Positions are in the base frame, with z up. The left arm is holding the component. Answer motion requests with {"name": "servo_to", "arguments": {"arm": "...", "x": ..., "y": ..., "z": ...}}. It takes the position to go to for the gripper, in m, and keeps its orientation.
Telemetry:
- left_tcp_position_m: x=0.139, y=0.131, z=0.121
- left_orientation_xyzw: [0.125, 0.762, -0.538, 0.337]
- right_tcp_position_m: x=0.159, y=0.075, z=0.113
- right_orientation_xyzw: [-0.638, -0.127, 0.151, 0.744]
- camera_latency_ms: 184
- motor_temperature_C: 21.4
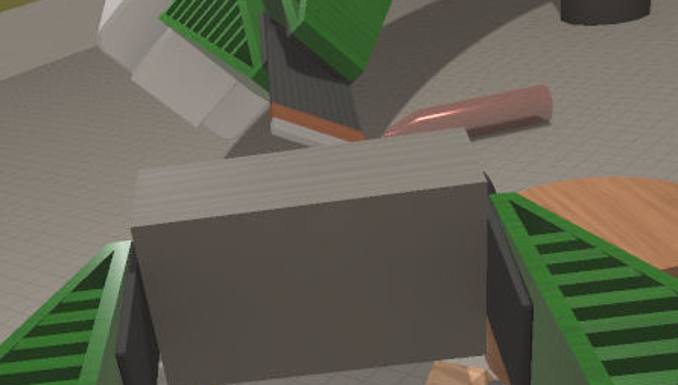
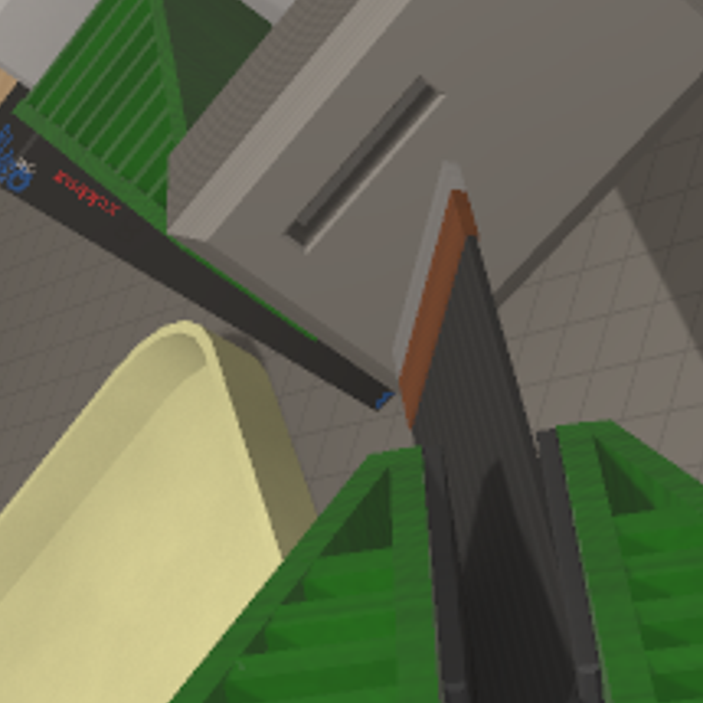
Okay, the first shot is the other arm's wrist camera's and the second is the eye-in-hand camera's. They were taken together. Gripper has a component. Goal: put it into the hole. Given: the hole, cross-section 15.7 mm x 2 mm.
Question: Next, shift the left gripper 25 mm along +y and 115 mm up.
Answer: {"name": "servo_to", "arguments": {"arm": "left", "x": 0.139, "y": 0.156, "z": 0.236}}
